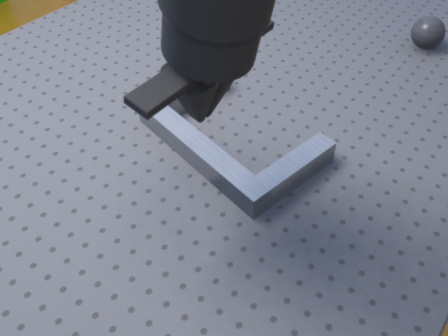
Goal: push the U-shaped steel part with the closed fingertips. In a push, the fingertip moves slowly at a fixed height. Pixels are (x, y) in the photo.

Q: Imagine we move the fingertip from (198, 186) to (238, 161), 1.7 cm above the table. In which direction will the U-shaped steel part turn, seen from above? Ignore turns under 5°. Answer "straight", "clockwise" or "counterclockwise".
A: counterclockwise

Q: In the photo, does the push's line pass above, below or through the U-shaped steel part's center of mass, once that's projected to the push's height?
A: Below it

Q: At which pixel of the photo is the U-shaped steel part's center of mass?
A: (220, 139)
